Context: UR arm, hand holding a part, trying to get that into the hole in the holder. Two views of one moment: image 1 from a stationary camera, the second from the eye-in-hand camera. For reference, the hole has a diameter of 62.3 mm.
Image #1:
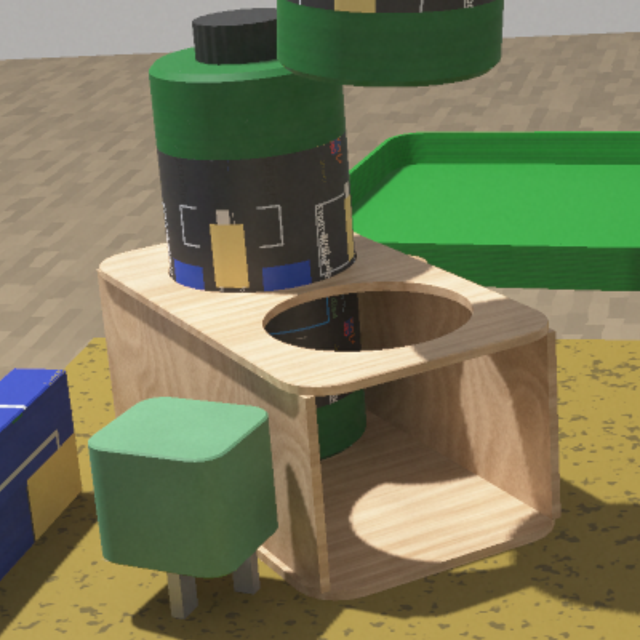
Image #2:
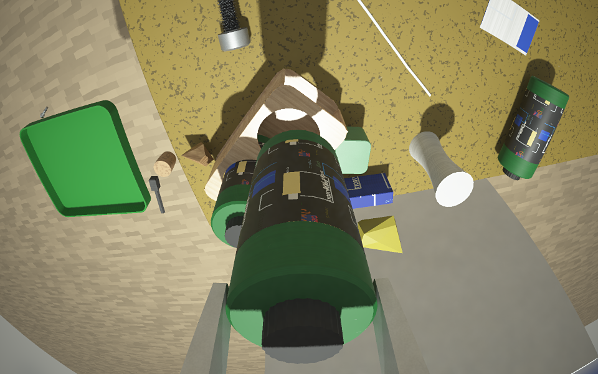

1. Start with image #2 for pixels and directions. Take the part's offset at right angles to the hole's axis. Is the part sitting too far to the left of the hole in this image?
No
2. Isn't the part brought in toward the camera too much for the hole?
Yes
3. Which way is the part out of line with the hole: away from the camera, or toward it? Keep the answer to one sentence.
It is out of line toward the camera.
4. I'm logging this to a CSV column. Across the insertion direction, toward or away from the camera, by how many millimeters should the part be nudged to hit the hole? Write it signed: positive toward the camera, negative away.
-14.3
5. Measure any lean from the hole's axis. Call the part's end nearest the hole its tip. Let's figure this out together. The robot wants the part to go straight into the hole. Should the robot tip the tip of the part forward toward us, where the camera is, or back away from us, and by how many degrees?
Forward toward us, 5 degrees.
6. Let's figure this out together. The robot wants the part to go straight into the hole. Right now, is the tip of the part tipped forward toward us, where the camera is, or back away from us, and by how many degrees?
Back away from us, 5 degrees.
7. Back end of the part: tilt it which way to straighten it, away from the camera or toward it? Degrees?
Away from the camera, 5°
